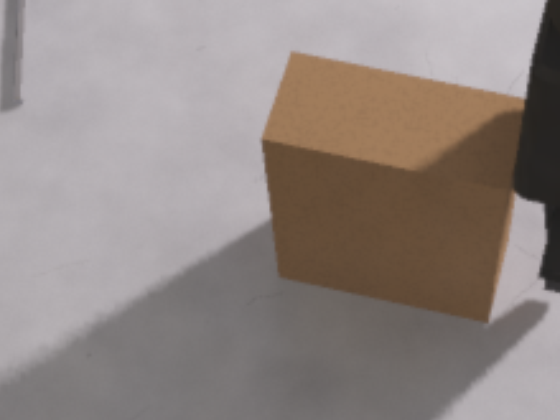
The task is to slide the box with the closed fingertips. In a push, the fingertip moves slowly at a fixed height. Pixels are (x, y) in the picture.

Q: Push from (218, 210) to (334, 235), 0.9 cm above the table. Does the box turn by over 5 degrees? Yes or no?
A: No

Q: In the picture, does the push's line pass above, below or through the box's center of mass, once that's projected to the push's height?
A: Through it

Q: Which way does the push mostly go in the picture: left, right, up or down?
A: right
